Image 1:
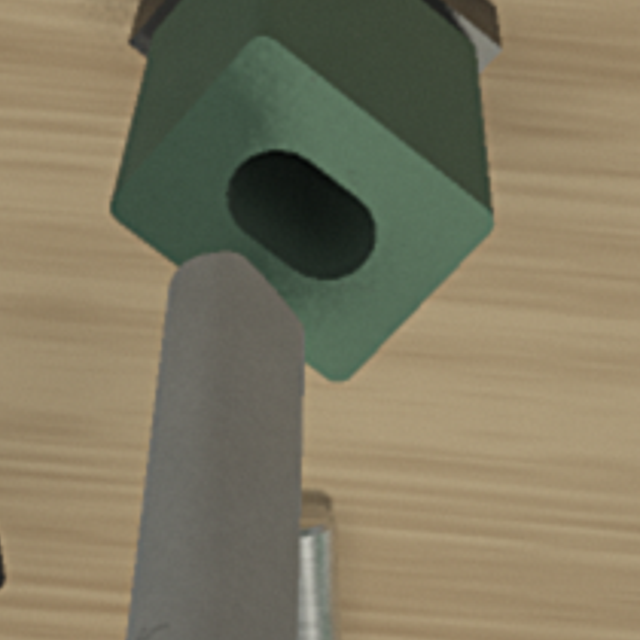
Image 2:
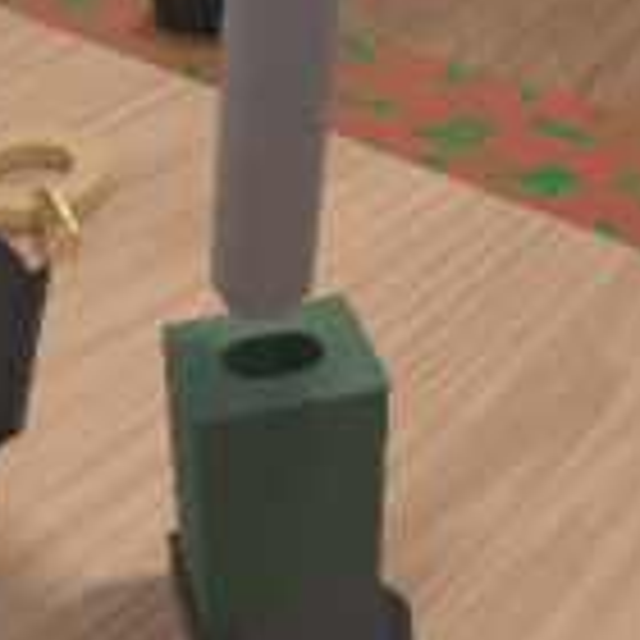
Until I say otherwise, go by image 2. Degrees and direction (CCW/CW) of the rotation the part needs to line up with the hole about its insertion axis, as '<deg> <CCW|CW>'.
12 CCW

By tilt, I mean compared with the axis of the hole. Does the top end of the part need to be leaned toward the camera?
No

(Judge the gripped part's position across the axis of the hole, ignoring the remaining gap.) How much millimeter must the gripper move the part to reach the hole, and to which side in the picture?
1 mm to the right

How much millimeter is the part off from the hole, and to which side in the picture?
1 mm to the left

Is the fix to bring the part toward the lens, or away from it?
Away from the lens, 4 mm.

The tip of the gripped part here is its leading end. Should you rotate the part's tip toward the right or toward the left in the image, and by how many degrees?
Toward the right, 5°
